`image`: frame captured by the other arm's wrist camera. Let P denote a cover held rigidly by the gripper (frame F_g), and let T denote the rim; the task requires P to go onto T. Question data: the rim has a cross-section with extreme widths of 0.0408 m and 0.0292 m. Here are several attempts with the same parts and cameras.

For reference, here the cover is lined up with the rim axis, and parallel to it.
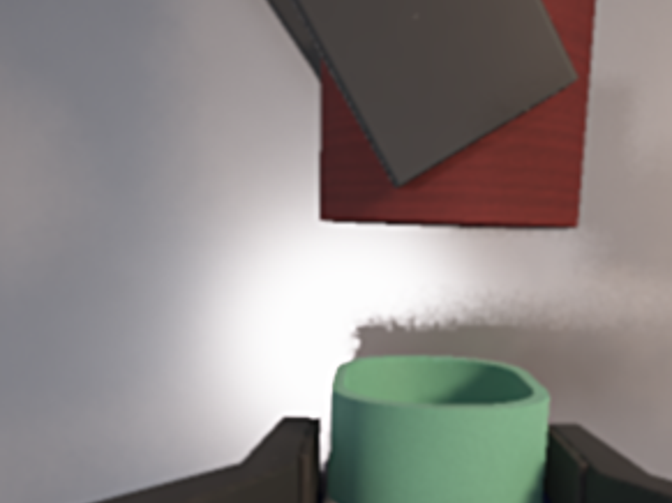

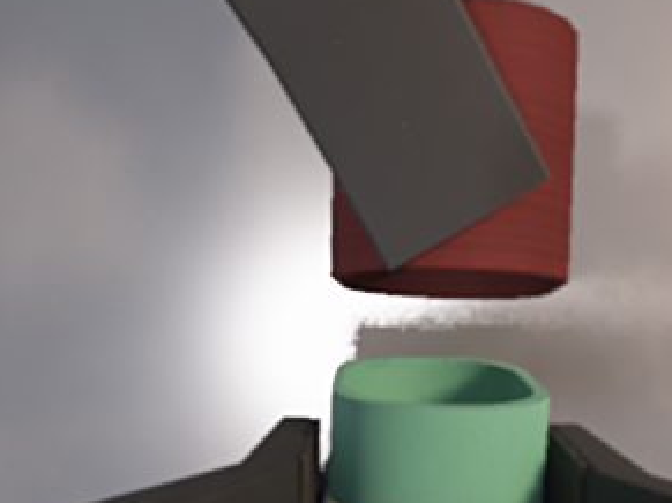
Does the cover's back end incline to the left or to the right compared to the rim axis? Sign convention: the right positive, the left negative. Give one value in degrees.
-1
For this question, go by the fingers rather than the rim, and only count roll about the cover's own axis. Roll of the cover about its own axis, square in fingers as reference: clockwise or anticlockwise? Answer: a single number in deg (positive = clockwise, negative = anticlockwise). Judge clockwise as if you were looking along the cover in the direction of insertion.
0
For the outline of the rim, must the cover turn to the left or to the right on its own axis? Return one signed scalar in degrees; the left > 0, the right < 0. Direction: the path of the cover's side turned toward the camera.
-4
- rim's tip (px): [434, 377]
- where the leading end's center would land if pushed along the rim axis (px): [441, 370]
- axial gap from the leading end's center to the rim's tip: 12.5 mm

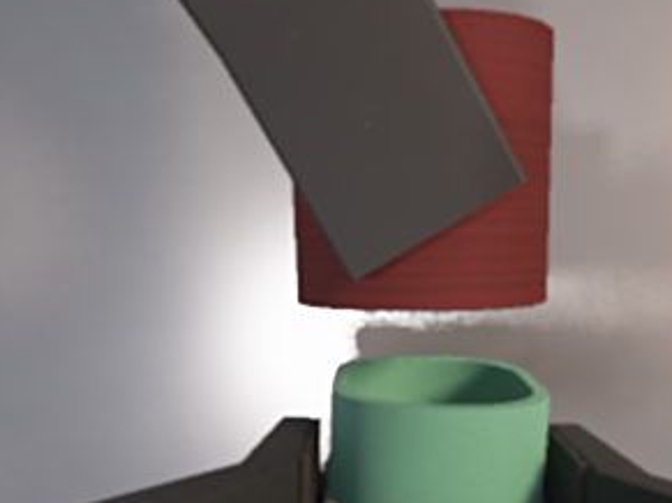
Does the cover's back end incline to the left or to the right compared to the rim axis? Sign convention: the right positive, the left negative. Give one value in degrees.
-3
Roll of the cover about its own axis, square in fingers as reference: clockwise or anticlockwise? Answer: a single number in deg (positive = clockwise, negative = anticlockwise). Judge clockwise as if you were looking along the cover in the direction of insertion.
0
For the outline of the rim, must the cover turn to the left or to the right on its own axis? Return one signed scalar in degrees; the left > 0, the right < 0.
-3
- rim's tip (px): [434, 377]
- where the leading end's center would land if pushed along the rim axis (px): [417, 376]
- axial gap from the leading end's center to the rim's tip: 11.4 mm

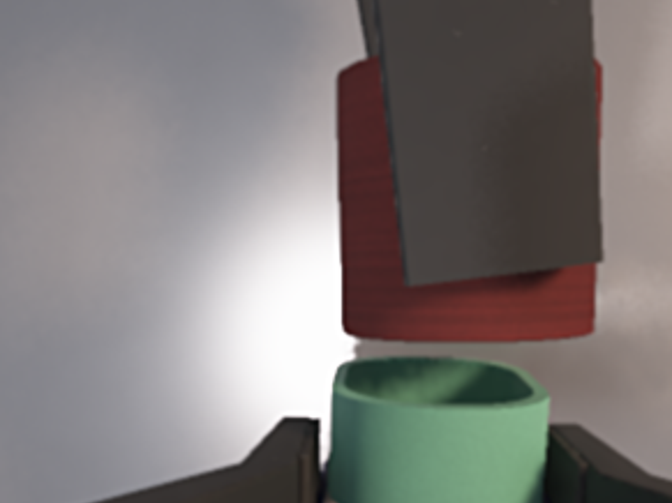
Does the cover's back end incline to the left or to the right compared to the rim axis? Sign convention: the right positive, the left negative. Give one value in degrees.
-3
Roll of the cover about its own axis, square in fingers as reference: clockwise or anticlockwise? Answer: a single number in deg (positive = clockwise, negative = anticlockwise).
0
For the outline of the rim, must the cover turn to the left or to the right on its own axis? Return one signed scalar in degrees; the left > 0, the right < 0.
0
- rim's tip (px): [434, 377]
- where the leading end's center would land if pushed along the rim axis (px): [456, 378]
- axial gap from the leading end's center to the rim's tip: 7.3 mm

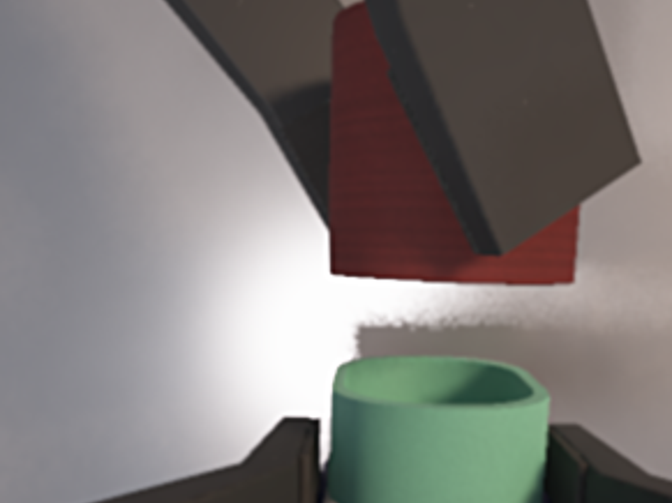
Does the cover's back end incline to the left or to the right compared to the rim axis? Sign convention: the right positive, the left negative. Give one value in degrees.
0
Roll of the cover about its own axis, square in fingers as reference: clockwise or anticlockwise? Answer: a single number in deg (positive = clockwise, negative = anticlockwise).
+19
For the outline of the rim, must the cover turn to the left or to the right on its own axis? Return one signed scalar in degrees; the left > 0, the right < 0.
+2
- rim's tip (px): [434, 377]
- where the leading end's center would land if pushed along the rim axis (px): [438, 373]
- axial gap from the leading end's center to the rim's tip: 14.1 mm

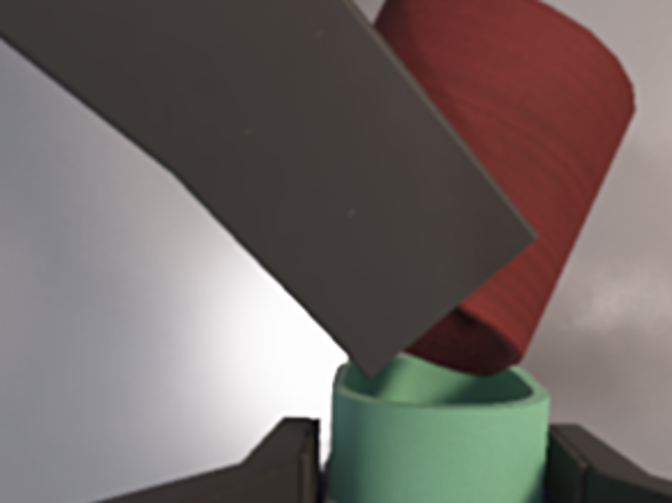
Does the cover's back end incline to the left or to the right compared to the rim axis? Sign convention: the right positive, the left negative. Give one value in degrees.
+23
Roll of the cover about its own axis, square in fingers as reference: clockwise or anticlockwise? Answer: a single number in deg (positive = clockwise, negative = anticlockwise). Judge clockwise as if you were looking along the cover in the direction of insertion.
+7
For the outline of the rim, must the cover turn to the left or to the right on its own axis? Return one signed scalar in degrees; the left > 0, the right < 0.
0
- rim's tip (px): [434, 377]
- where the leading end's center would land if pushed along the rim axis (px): [384, 392]
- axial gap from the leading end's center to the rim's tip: 9.8 mm

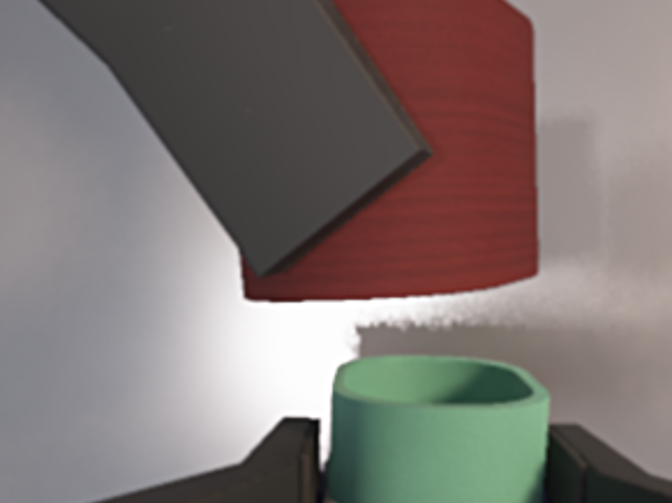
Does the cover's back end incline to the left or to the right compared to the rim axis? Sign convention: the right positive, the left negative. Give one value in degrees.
-5
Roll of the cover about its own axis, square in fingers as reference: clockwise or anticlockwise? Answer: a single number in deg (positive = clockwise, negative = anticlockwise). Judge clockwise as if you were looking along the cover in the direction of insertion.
+10
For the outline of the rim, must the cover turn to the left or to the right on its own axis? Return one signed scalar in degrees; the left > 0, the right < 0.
-27
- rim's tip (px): [434, 377]
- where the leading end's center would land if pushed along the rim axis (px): [394, 383]
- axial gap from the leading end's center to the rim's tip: 13.2 mm

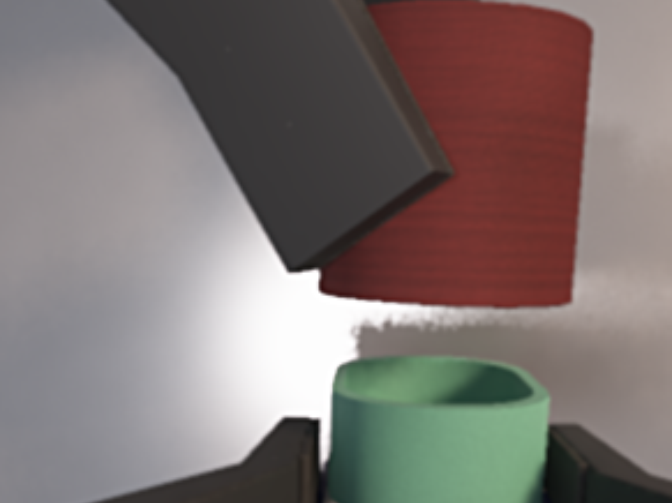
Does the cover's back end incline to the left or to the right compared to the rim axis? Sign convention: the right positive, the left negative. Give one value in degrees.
0
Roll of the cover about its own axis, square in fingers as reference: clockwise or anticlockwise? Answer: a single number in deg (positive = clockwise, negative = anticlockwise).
-27
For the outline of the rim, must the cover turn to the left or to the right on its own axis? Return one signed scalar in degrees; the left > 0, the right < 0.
0
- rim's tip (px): [434, 377]
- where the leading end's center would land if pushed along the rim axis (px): [434, 377]
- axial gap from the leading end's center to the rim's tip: 12.0 mm
